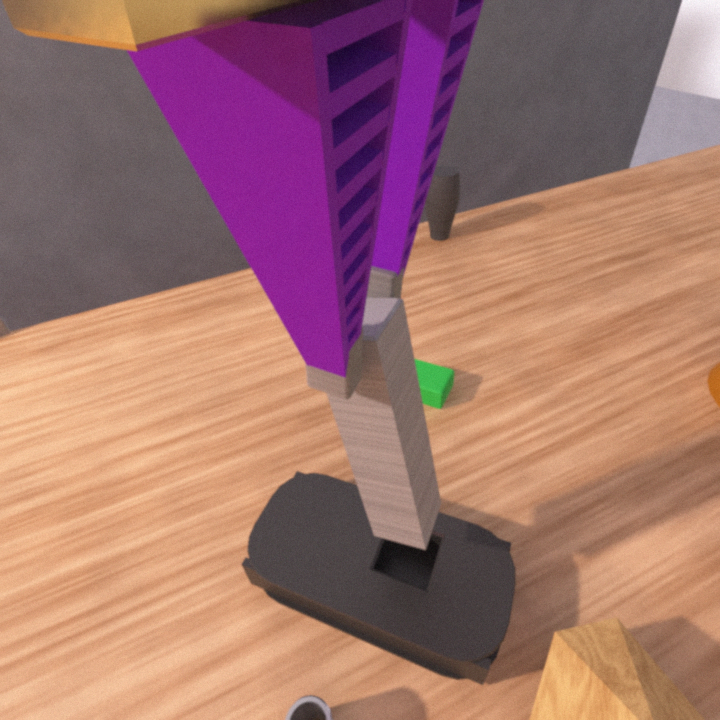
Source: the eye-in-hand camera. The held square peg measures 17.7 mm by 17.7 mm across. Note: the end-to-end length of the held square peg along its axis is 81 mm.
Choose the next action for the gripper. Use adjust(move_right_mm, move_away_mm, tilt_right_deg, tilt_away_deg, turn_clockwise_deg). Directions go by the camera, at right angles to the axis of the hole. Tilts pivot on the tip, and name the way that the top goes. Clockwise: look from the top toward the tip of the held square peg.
adjust(0.1, 0.4, 10, -6, -1)
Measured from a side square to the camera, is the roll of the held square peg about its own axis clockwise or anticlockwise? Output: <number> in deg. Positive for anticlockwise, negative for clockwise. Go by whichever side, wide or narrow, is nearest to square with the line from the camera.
-32
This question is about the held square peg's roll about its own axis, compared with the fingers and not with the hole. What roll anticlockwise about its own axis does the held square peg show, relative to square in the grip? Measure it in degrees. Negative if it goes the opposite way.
+1
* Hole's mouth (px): (408, 551)
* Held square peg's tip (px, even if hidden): (408, 520)
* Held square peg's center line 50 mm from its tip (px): (380, 410)
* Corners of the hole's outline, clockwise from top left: (391, 518), (442, 536), (427, 588), (372, 567)
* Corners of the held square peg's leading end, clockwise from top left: (394, 496), (438, 506), (424, 548), (377, 535)
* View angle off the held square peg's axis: 36°
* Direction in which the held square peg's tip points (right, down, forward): [0.21, 0.81, 0.55]
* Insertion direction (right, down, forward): [0.06, 0.75, 0.65]
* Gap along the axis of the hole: 22.8 mm
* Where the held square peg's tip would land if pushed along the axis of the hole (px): (407, 552)
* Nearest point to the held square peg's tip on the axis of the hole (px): (409, 519)
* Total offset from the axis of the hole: 0.4 mm
